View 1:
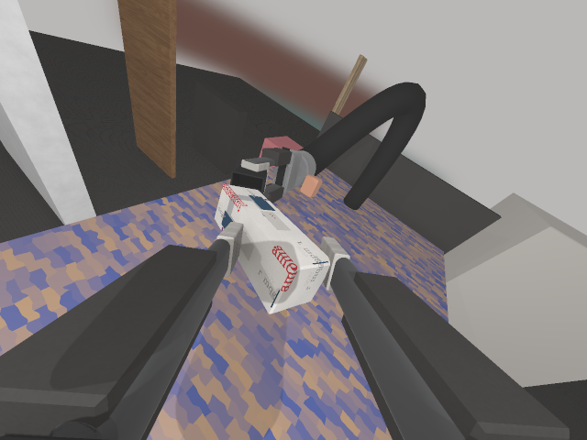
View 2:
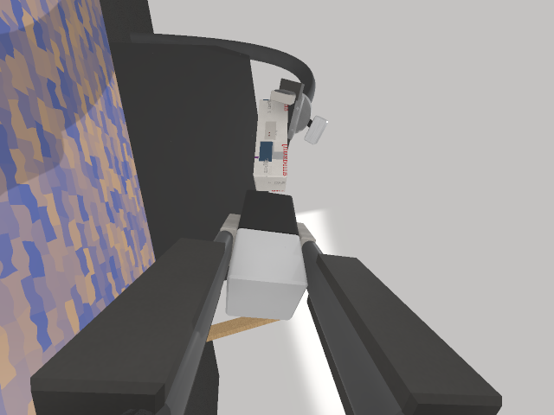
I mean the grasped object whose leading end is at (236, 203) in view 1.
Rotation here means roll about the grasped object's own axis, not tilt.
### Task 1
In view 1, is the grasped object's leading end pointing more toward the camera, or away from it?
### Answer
away
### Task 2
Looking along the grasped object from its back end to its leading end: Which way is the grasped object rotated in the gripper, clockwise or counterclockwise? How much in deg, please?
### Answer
clockwise, 13°
